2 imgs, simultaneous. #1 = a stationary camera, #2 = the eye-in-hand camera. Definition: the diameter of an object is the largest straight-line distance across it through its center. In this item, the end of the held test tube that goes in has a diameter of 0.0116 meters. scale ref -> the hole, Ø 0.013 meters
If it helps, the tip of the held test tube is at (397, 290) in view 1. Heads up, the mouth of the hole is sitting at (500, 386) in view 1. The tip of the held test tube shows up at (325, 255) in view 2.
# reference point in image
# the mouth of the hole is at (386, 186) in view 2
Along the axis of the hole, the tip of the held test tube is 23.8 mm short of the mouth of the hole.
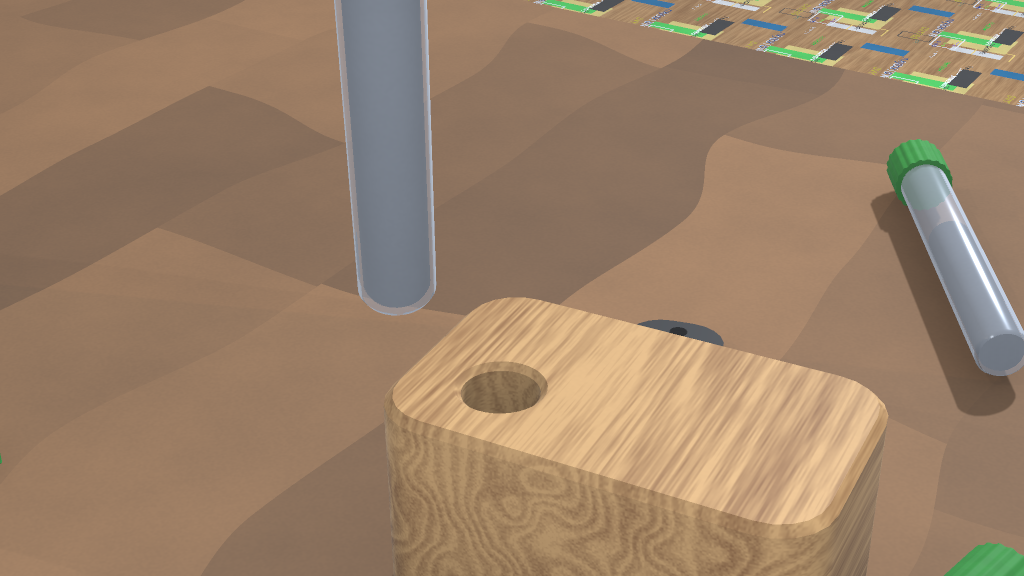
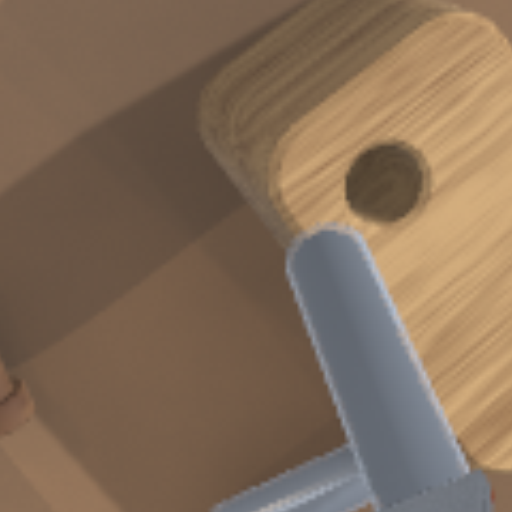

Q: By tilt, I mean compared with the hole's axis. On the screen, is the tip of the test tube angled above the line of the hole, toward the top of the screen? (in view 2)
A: Yes
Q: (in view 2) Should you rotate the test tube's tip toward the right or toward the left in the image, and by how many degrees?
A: Toward the left, 6°
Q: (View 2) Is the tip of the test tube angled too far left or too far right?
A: Too far right
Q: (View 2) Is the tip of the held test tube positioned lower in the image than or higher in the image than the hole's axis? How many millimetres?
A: 1.2 mm lower
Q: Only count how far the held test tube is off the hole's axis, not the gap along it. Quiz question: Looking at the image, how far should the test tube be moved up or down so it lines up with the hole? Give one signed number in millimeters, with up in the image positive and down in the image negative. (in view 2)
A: +1.2 mm
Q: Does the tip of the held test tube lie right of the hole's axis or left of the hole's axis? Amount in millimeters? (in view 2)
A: 18.0 mm left
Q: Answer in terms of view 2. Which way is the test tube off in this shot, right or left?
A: It's off to the left.
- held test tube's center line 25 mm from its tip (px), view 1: (389, 159)
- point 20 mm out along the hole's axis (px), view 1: (499, 278)
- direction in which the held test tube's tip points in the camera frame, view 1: [-0.01, 0.72, 0.70]
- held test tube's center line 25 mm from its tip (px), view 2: (367, 357)
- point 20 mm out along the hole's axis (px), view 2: (435, 222)
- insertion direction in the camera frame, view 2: [-0.42, -0.25, 0.87]
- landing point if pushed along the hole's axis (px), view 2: (274, 208)
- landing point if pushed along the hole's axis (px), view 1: (404, 423)
